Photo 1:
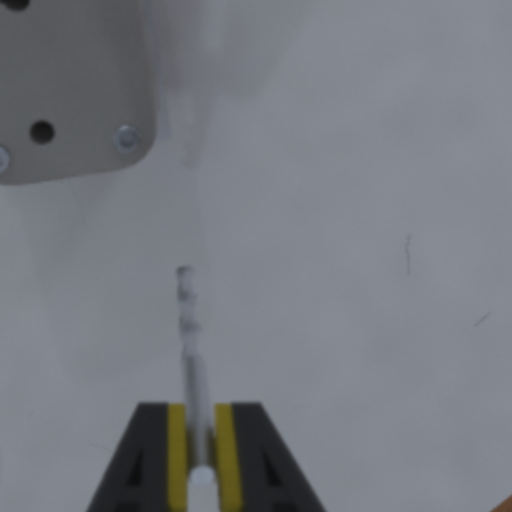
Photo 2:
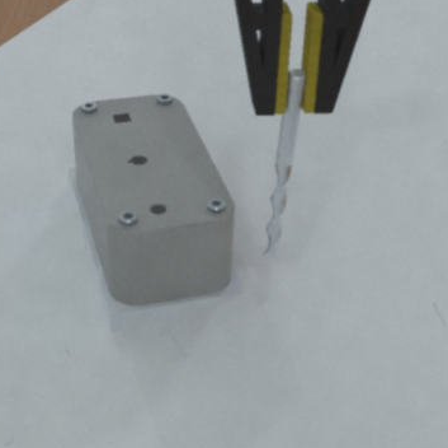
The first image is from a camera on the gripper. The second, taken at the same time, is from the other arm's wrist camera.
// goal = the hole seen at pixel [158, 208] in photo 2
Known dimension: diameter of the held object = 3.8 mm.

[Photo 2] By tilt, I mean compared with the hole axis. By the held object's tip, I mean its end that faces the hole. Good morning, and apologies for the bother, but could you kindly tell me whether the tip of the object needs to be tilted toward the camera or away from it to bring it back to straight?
Toward
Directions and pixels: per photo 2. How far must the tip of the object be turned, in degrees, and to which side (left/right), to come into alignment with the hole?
2 degrees, right
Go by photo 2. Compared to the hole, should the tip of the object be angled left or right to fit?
Right.
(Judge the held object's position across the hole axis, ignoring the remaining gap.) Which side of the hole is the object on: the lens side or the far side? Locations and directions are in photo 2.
the lens side
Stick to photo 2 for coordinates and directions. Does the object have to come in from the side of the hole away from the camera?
No
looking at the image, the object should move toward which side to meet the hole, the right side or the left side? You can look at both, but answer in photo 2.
the left side
